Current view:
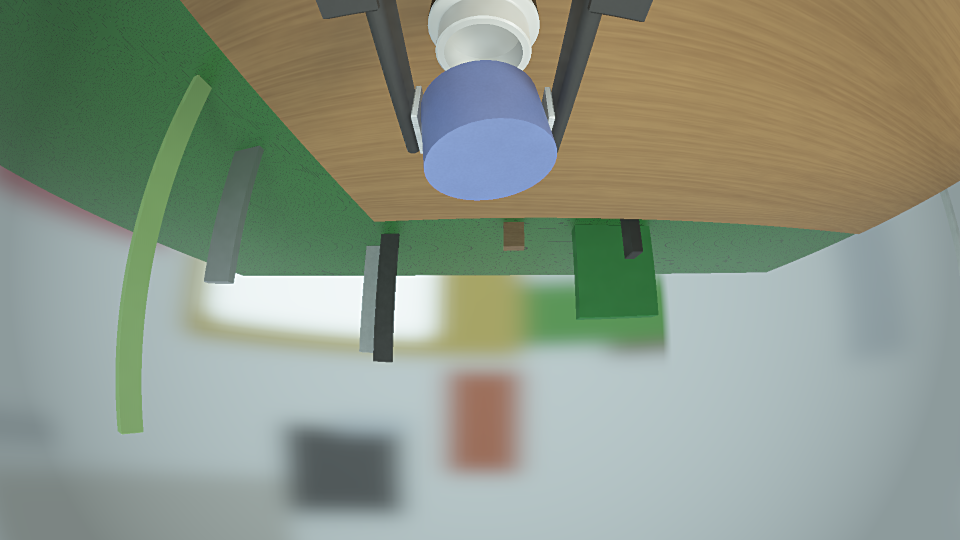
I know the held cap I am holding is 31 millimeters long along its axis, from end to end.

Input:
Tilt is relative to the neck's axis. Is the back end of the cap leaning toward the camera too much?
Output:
Yes
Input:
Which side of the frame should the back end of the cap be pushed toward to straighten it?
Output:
Left
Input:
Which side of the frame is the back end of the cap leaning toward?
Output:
Right
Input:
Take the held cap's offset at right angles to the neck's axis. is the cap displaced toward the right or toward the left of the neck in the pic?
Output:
toward the left
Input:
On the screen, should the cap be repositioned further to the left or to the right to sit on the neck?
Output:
It should be repositioned further to the right.
